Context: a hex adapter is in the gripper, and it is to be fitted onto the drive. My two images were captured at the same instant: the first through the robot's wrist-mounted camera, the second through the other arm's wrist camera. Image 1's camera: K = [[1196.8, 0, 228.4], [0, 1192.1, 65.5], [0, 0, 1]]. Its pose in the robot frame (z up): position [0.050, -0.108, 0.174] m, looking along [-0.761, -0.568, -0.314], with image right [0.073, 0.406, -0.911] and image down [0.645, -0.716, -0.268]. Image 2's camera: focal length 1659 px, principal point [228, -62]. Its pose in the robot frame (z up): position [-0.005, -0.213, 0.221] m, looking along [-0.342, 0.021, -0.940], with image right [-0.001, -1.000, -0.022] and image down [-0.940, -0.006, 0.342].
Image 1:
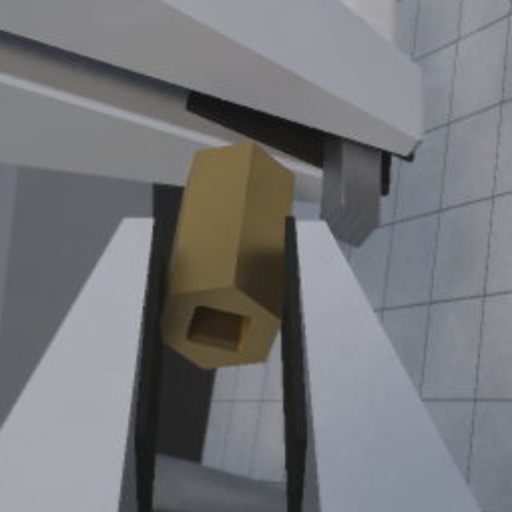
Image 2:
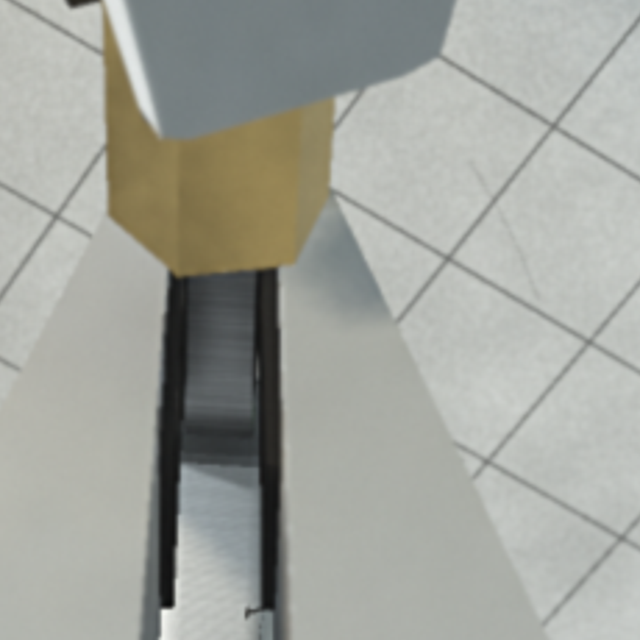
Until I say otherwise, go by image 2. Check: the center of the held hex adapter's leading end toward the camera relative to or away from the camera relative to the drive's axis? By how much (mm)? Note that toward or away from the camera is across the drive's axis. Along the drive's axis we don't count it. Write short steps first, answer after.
Image 2: leading end at [219, 208], drive at [228, 72]
Image 1: leading end at [239, 182], drive at [350, 226]
Let g be the gap along the axis, d the offset away from image 2's camera, and s the offset to the right in image 2
s ≈ -0.4 mm
In image 2 it looks -9.5 mm out along the axis: 0.82 g + 0.57 d = -9.5
In image 1 it looks -15.0 mm across the axis (right is positive): 0.9 d - 0.44 s = -15.0
Solving: g = 0.1 mm, d = -16.9 mm
So: 16.9 mm toward

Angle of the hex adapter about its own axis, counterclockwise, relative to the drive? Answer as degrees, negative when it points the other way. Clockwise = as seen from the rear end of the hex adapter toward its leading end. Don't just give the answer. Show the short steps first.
Across its leading end, its midline runs from [114, 218] to [322, 198]
Matched to the drive, that would run from [114, 202] to [325, 214]
So it's rolled about 13° counterclockwise
So: 13

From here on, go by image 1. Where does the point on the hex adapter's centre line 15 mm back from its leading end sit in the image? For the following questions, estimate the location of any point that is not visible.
[227, 263]

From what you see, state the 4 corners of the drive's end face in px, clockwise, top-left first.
[341, 203], [381, 221], [358, 248], [318, 231]

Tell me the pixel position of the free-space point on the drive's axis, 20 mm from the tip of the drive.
[347, 340]

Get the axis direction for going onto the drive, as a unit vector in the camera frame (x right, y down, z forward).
[0.10, -0.60, 0.79]

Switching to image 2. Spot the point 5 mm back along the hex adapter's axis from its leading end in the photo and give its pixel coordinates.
[220, 151]

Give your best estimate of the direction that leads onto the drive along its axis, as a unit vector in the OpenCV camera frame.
[-0.02, 0.86, 0.50]

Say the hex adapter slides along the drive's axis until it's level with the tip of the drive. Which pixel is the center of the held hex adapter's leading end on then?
[219, 210]

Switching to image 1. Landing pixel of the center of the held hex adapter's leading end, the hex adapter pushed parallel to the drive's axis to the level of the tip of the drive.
[239, 181]
